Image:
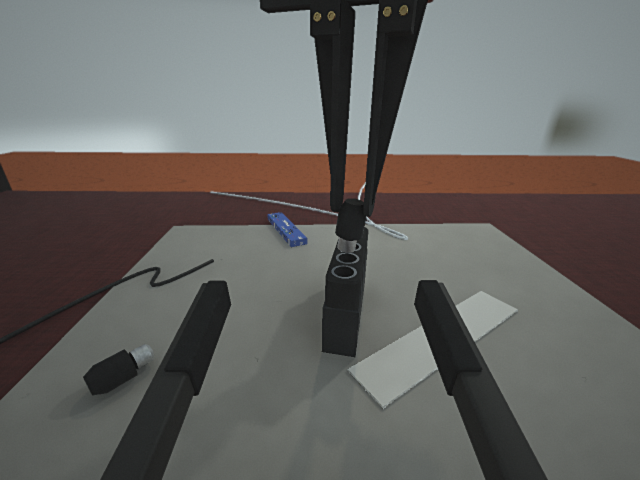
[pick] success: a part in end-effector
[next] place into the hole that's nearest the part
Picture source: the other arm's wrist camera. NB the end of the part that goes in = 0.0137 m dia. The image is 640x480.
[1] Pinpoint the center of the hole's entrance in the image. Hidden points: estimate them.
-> (347, 258)
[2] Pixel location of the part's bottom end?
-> (345, 250)
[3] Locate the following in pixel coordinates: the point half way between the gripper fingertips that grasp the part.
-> (352, 213)
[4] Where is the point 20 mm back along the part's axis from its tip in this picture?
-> (350, 226)
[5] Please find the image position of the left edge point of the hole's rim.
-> (338, 257)
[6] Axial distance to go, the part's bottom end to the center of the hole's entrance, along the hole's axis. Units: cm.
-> 0.59 cm
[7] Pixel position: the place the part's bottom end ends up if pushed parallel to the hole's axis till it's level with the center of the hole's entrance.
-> (345, 257)
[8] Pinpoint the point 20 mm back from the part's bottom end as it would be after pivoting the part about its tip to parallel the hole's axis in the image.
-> (347, 226)
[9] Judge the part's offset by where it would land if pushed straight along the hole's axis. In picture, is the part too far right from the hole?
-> No
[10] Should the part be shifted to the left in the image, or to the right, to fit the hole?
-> It should be shifted to the right.
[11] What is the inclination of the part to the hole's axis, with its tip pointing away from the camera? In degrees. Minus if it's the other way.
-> +2
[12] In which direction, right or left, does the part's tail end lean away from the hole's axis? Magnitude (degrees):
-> 7° right
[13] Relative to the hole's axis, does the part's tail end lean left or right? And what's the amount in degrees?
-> 7° right
